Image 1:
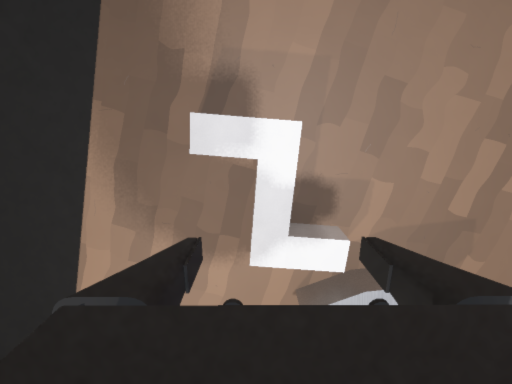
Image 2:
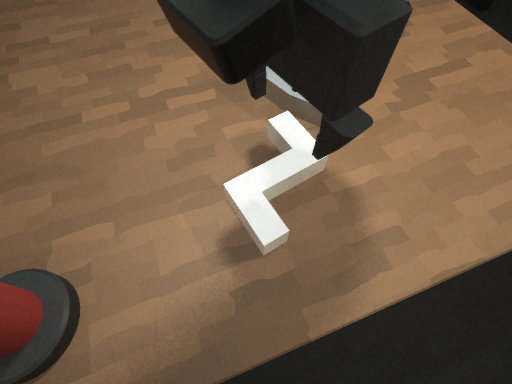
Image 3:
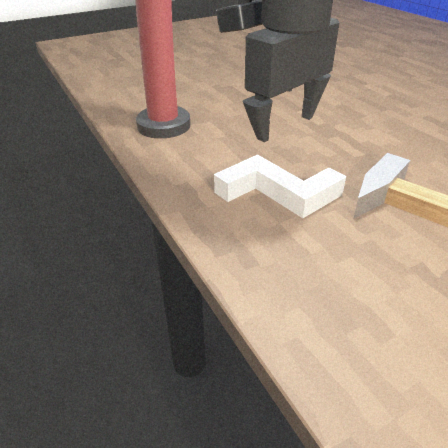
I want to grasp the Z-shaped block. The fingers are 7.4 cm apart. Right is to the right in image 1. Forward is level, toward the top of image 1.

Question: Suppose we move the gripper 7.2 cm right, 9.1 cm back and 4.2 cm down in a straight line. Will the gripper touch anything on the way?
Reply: No.
